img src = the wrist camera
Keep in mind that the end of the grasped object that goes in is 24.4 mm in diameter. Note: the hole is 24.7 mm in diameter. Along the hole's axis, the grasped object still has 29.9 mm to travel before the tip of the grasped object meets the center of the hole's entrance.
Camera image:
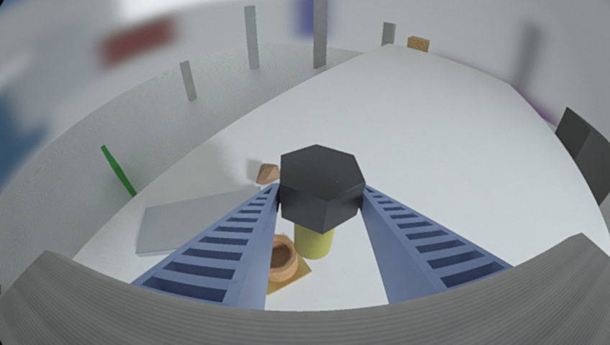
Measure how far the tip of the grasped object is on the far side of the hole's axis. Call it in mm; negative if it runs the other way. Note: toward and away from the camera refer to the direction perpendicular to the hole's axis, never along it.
-12.9

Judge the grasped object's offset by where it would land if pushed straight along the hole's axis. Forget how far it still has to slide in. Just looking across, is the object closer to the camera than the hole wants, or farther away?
closer

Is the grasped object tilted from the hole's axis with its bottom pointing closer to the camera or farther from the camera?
Closer

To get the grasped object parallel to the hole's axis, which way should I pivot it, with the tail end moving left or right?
Left
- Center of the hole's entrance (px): x=274, y=252
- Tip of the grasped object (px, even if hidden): x=312, y=244
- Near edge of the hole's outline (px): x=275, y=266
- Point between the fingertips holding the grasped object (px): x=317, y=188
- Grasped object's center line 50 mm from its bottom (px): x=318, y=187
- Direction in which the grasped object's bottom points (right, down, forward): [-0.05, 0.79, 0.61]
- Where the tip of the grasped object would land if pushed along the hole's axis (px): x=311, y=263
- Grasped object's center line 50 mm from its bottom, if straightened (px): x=314, y=194
